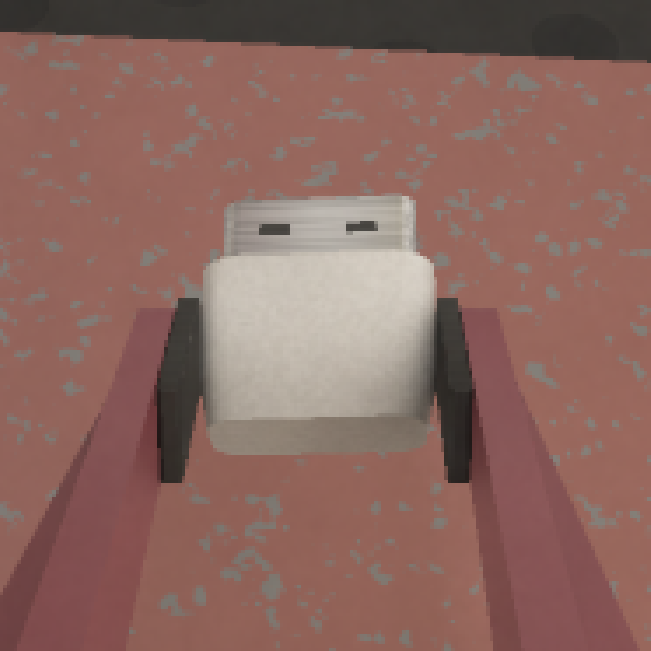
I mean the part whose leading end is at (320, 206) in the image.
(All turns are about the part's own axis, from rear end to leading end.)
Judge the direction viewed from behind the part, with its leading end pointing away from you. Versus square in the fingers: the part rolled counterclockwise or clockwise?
Counterclockwise
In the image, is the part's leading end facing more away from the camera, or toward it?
Away
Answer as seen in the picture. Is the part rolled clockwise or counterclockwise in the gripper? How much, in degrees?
Counterclockwise, 5°
